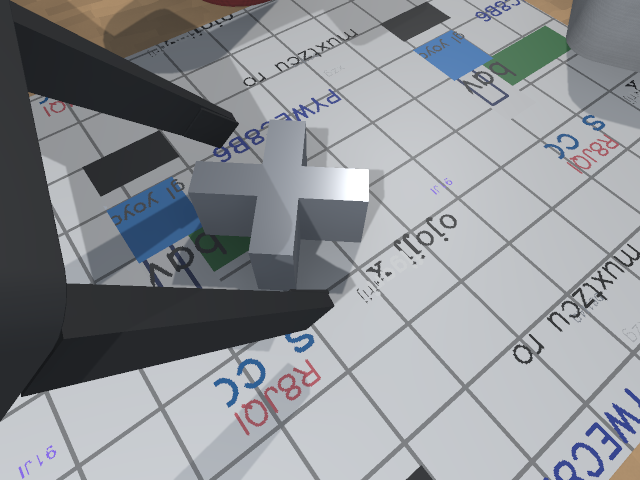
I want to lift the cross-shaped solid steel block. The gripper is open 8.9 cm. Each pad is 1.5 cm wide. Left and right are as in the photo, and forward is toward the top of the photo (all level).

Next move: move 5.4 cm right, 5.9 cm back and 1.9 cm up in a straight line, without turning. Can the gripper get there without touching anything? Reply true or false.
false
